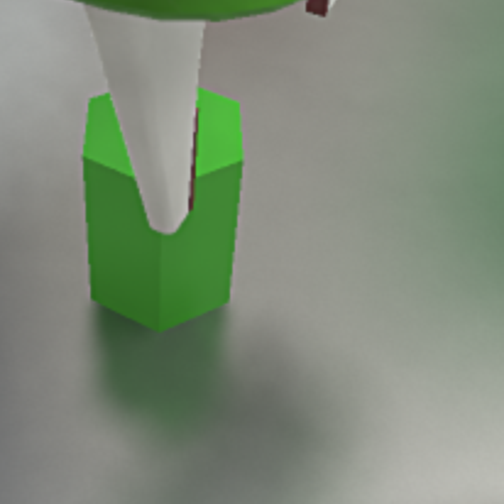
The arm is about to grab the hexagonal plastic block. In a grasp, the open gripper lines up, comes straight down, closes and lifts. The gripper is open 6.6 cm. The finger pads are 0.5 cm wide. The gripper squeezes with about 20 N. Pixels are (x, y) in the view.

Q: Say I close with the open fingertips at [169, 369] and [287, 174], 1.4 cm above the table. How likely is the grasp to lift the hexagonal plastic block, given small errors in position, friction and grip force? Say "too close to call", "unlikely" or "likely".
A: unlikely
